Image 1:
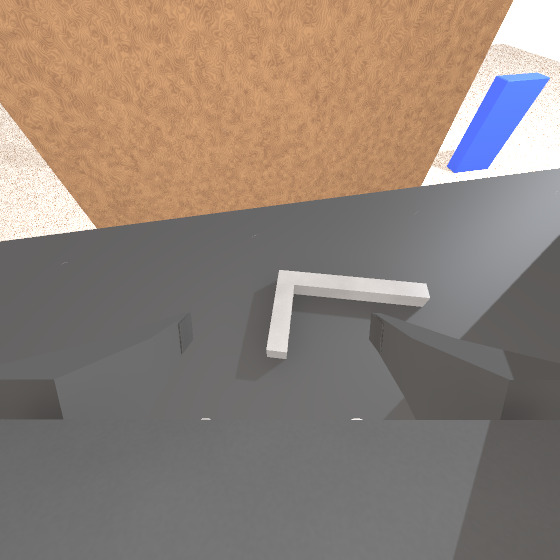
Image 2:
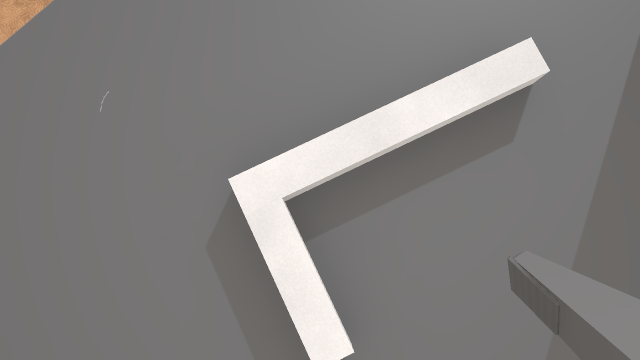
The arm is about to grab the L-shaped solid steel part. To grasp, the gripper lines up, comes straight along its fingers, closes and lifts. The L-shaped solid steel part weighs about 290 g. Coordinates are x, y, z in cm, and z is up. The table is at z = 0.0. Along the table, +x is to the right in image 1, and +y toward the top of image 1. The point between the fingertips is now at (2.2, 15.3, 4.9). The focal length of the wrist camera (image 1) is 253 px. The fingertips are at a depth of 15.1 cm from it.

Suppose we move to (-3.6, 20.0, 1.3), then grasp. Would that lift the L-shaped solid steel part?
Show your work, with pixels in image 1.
Open fingertips: (146, 294) and (274, 293)
Their height above the table: 1.3 cm
Way in: a finger hits the L-shaped solid steel part at (275, 308).
Answer: No.

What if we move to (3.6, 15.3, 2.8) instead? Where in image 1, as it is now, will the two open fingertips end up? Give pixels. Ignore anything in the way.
(221, 340) and (381, 340)

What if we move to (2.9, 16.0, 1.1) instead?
(218, 340) and (362, 340)
